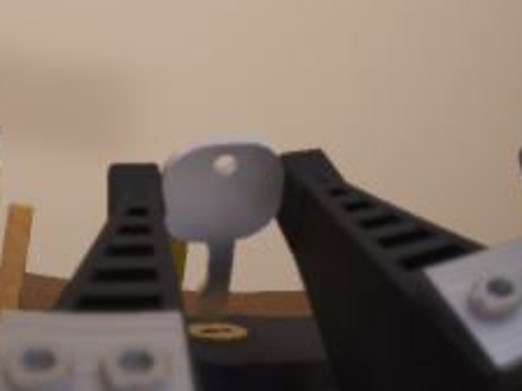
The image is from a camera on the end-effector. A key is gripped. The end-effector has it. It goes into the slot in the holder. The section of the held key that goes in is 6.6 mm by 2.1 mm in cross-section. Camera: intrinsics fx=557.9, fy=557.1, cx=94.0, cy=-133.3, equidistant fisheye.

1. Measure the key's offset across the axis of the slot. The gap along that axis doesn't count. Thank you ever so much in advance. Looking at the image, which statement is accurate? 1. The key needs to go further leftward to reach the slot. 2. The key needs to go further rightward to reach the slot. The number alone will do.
2
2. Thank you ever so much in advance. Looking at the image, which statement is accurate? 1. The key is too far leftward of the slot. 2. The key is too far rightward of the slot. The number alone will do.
1
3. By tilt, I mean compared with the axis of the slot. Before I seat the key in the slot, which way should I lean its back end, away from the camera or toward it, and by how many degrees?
Away from the camera, by 32 degrees.
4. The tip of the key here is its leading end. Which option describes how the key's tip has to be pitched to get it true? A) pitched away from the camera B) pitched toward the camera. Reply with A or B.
B
